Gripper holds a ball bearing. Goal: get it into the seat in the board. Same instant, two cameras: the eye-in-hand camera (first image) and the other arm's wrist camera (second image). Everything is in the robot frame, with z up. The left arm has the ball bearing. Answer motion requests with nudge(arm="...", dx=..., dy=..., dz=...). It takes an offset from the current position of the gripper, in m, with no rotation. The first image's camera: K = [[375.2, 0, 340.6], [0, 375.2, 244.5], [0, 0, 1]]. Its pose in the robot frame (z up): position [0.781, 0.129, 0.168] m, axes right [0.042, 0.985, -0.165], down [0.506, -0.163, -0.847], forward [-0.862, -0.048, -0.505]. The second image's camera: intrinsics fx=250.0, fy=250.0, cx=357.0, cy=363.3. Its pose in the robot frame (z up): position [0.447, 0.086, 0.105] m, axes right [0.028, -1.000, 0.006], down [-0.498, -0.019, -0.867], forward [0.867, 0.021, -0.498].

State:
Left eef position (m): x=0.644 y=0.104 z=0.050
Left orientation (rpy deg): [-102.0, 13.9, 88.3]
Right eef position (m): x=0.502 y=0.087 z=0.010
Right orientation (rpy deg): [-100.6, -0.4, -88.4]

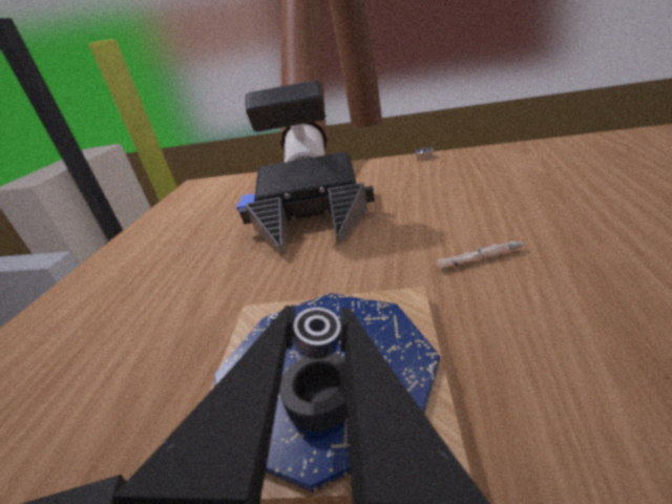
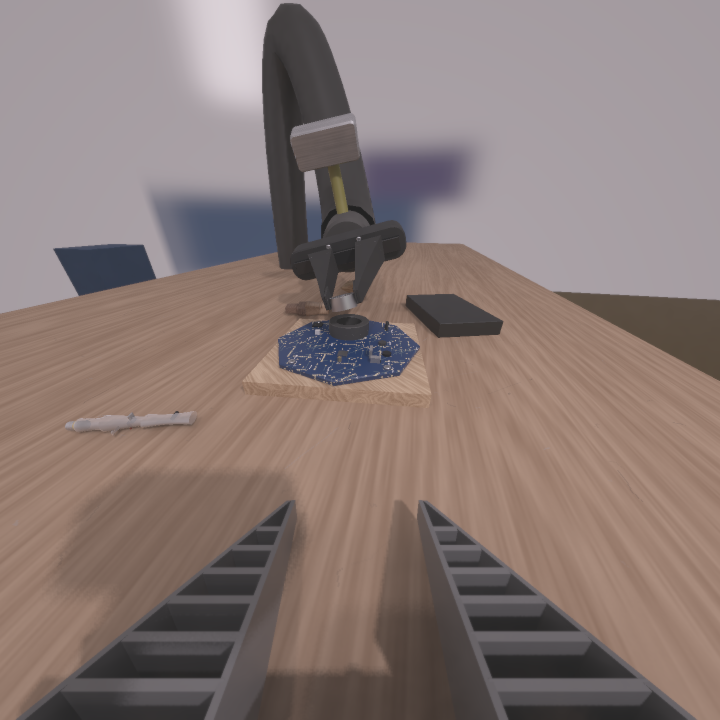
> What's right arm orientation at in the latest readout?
[-100.6, -0.4, -88.4]

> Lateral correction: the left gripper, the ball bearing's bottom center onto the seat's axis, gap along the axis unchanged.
nudge(arm="left", dx=0.012, dy=-0.002, dz=0.000)
